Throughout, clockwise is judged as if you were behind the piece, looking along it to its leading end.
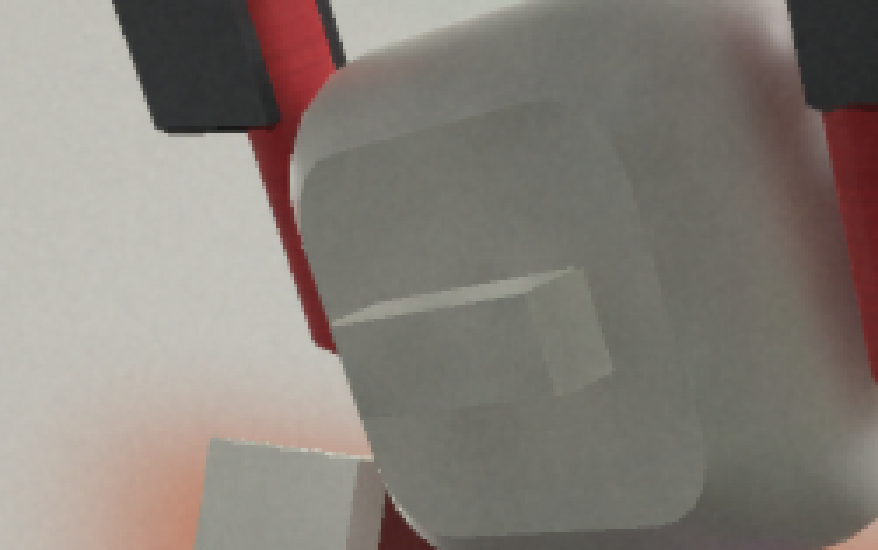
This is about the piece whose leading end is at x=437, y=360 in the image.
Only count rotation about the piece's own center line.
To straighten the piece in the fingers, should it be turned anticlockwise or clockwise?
anticlockwise
